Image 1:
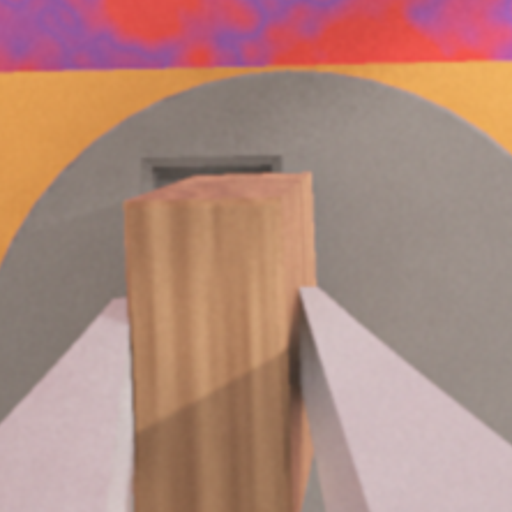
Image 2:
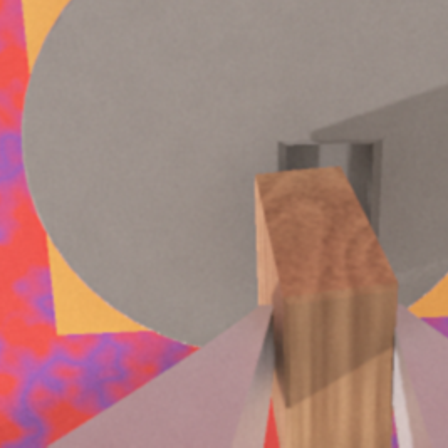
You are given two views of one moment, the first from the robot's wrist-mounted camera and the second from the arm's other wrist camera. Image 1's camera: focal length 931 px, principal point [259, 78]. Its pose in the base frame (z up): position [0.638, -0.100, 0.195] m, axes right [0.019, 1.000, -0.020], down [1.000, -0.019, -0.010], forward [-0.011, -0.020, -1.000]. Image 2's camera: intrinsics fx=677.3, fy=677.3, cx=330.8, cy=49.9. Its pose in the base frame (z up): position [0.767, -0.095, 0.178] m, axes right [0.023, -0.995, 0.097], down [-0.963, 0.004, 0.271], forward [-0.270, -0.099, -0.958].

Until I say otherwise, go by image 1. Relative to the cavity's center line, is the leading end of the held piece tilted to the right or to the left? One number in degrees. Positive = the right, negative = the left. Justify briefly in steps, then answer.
Leading end at [258, 294]
30 mm back along its center line: [229, 335]
If it were straight, that would be at [253, 340]
The difference has a component of 24.0 px to the left
At about 6.85 px/mm, that's 24.0 / 6.85 = 3.5 mm
Its back end leans asin(3.5 / 30) = 7° that way, so its leading end points to the right
Final answer: 7
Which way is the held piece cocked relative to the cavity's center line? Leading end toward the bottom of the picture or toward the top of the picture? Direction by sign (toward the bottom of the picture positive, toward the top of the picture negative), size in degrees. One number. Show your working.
Leading end at [258, 294]
30 mm back along its center line: [229, 335]
If it were straight, that would be at [253, 340]
The difference has a component of 4.6 px toward the top of the picture
At about 6.9 px/mm, that's 4.6 / 6.9 = 0.7 mm
Its back end leans asin(0.7 / 30) = 1° that way, so its leading end points toward the bottom of the picture
Final answer: 1
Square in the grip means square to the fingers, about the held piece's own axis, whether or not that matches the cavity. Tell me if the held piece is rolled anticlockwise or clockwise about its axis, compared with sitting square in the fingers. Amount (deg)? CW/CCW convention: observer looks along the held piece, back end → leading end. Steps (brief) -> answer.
Across its leading end, its midline runs from [205, 295] to [311, 294]
Square in the fingers, that would run from [205, 295] to [311, 293]
So it's rolled about 0°
Final answer: 0°
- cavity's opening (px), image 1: [213, 286]
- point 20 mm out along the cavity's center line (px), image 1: [205, 311]
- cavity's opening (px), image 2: [329, 225]
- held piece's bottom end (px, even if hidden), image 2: [298, 245]
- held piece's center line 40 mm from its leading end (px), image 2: [332, 361]
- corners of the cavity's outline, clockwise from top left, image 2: [285, 148], [374, 146], [368, 296], [285, 300]
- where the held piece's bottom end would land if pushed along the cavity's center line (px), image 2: [296, 227]
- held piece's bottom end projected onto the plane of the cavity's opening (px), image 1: [259, 284]
